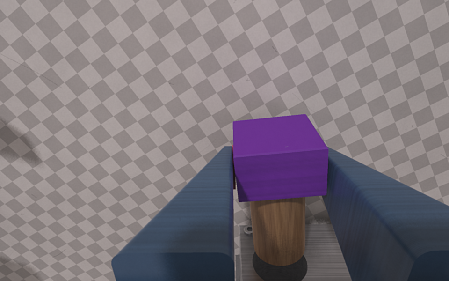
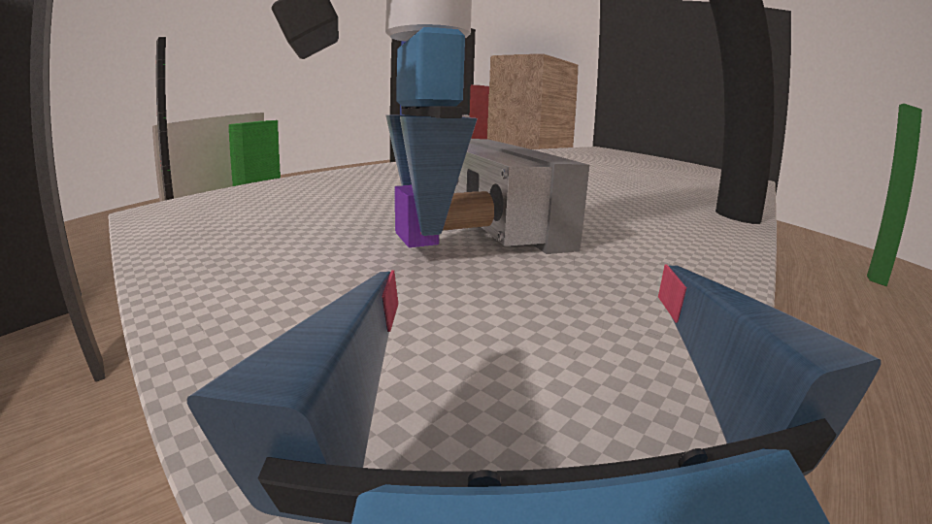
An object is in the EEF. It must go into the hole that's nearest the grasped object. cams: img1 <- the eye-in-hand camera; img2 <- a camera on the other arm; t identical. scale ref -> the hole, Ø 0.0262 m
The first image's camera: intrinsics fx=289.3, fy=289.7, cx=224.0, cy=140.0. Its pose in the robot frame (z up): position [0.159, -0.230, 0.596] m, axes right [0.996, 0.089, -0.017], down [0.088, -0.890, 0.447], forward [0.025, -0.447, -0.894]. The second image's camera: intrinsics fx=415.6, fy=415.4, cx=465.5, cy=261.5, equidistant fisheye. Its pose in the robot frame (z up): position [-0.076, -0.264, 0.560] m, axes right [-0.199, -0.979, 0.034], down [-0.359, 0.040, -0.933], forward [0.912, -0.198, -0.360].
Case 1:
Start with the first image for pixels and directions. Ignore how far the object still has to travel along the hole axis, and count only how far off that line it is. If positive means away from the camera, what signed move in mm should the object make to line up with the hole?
-4.1 mm
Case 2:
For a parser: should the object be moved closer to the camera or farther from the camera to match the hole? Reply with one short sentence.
It should be moved closer to the camera.
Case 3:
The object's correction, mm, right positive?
0.8 mm
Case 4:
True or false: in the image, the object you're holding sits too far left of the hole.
True
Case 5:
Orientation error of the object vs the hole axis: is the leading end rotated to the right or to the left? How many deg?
5 deg right
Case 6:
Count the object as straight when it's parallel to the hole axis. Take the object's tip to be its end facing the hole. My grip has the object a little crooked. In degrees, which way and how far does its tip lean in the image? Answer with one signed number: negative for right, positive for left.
-5°
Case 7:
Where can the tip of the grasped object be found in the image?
(279,245)
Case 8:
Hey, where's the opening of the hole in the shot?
(279,262)
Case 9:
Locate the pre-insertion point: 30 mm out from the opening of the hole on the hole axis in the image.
(283,213)
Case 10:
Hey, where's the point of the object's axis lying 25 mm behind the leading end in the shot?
(277,203)
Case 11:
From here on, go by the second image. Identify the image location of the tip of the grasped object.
(486,208)
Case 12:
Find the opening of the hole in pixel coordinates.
(495,202)
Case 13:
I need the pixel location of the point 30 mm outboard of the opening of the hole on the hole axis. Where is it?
(454,204)
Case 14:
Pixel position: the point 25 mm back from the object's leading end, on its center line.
(452,211)
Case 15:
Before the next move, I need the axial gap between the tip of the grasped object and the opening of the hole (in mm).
6.8
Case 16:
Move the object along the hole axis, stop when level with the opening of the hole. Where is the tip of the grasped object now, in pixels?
(495,208)
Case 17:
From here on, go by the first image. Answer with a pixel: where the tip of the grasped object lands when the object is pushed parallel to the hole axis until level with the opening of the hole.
(278,255)
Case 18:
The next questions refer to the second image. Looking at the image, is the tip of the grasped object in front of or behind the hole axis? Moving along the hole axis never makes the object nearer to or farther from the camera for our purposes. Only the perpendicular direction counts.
behind
